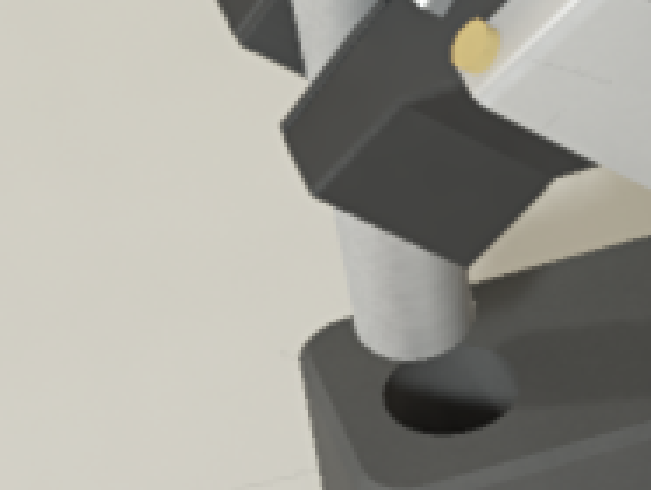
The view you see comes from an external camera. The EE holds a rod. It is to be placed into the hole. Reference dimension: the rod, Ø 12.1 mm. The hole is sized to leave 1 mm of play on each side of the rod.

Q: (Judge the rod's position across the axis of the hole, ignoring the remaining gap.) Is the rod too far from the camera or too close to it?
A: Too far from the camera, by 1.1 mm.

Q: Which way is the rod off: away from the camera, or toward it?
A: away

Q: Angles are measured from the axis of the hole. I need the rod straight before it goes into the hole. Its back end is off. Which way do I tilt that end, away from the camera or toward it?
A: Away from the camera.

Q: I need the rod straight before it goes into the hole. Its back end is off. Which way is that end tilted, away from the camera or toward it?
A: Toward the camera.

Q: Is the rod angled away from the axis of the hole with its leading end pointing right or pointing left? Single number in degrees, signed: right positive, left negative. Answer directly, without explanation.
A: +1
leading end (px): (414, 316)
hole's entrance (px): (451, 389)
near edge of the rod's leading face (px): (421, 359)
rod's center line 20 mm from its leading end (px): (390, 175)
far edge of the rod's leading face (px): (408, 274)
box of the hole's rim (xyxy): [382, 345, 519, 435]
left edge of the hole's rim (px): (382, 399)
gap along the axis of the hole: 9.5 mm
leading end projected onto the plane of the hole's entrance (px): (425, 386)
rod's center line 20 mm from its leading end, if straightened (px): (390, 159)
